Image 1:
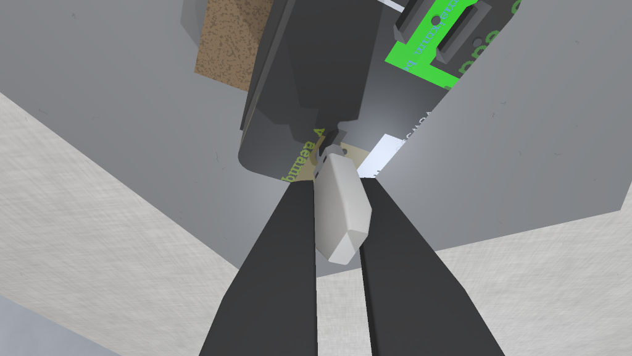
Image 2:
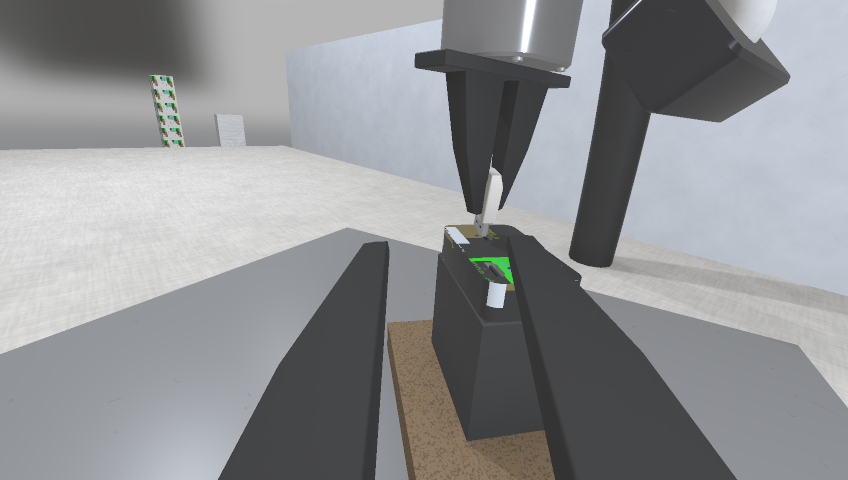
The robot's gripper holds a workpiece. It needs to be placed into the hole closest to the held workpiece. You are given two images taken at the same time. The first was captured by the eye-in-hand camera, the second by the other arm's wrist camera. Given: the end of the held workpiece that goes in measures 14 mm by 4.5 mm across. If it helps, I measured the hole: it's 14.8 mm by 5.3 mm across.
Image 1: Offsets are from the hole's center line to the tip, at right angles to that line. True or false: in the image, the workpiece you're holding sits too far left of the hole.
True
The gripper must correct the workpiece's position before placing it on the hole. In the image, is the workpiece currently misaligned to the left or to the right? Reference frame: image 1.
To the left
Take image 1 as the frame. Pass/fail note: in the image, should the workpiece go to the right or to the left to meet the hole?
To the right
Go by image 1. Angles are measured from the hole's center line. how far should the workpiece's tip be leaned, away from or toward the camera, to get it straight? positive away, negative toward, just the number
-10°
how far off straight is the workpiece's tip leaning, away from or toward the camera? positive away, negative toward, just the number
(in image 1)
+10°
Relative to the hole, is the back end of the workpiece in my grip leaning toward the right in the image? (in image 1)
Yes
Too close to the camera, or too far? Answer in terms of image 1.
Too far.
